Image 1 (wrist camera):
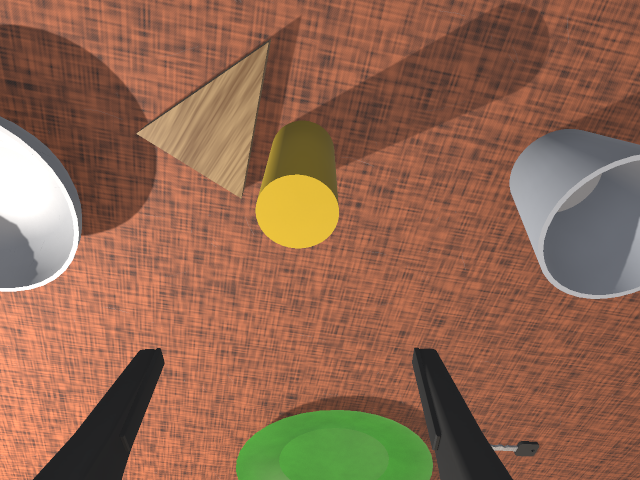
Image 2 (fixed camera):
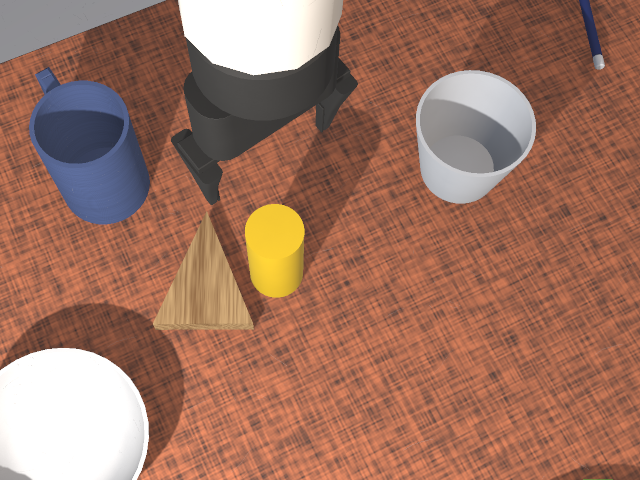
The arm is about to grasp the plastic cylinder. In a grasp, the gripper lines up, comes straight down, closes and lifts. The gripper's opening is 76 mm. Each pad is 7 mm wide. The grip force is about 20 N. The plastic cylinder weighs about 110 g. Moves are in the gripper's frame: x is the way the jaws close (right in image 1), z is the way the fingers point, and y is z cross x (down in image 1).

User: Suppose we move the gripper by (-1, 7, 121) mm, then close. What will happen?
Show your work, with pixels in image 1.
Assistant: Open fingertips: (231, 198) and (370, 197)
Their height above the table: 67 mm
Way in: clear.
The fingers overlap it by 21 mm from their tips.
Width at the pads: 41 mm
Once gripped, the pads press on it head-on.
Weight: about 110 g
Center of mass: (300, 177), 2 mm horizontally from the middle of where it's gripped
The pads can hold that.
Answer: It's held firmly, and lifts cleanly.
